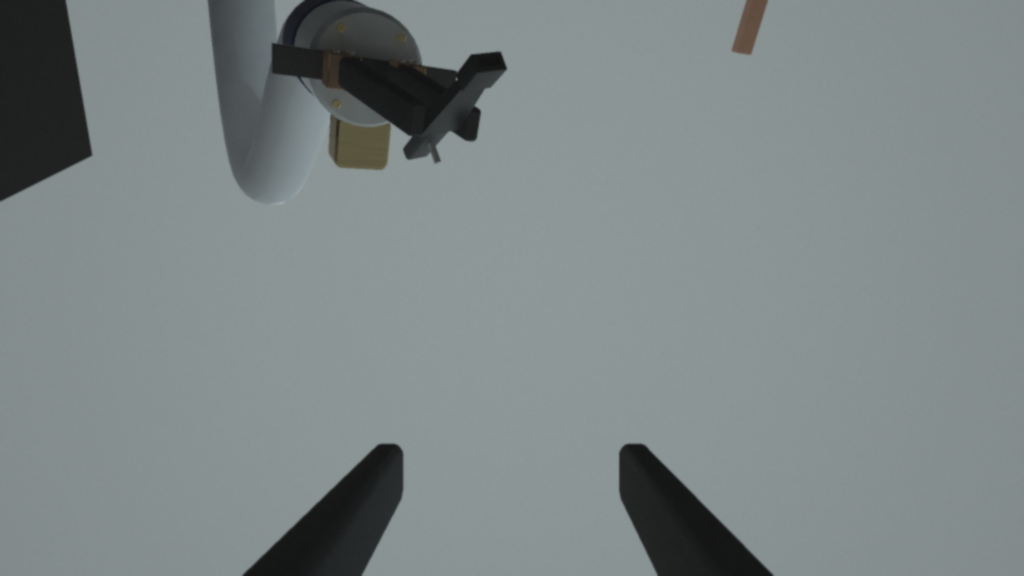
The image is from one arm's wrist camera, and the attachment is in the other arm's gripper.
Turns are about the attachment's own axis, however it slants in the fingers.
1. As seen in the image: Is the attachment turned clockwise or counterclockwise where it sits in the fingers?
Counterclockwise
